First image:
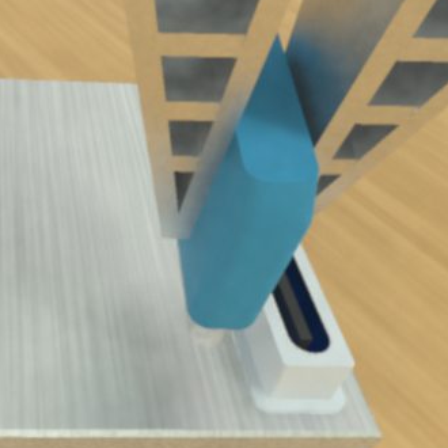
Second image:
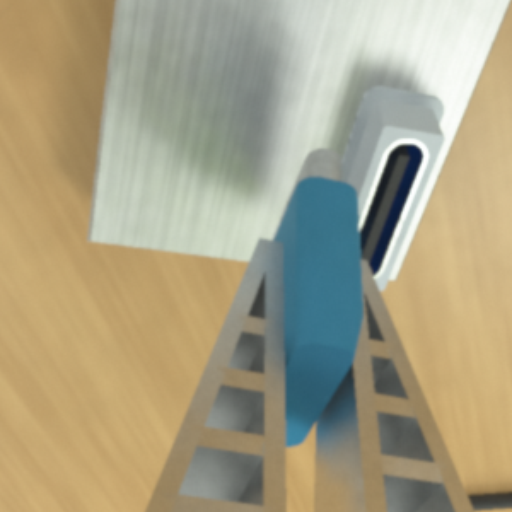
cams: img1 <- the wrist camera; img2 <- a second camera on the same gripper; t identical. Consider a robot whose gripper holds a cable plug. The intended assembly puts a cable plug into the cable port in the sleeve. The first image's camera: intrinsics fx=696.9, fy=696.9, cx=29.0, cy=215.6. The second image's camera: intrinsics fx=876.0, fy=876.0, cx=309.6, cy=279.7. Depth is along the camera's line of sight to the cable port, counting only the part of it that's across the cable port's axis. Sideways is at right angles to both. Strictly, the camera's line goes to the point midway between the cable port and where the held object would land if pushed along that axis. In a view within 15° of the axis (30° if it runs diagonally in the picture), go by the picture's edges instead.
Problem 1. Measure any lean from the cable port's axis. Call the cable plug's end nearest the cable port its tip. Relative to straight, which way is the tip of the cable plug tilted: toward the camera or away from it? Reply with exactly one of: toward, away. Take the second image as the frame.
toward
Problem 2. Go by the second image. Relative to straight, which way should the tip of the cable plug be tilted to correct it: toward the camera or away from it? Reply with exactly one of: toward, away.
away
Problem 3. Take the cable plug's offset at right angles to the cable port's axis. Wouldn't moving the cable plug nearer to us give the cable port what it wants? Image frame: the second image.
No
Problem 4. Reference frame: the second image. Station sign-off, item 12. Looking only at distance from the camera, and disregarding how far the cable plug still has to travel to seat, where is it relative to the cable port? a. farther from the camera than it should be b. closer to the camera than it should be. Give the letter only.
b
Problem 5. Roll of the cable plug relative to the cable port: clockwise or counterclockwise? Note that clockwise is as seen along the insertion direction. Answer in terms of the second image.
clockwise
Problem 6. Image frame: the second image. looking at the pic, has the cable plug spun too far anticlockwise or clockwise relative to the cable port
clockwise
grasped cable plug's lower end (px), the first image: [197, 263]
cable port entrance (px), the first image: [284, 278]
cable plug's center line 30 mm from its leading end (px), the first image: [243, 142]
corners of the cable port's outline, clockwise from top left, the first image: [241, 216], [277, 217], [336, 352], [293, 352]
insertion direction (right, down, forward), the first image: [-0.07, 0.73, 0.68]
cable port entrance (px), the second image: [384, 215]
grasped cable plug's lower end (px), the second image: [301, 211]
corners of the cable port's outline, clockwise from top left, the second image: [392, 140], [429, 146], [376, 280], [343, 276]
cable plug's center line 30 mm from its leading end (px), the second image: [300, 350]
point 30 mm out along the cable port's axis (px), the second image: [416, 327]
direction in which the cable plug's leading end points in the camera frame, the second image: [0.00, -0.77, 0.64]
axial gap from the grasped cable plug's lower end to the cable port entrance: 3 mm
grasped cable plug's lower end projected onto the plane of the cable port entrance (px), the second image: [299, 201]
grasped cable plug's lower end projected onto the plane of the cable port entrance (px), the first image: [193, 275]
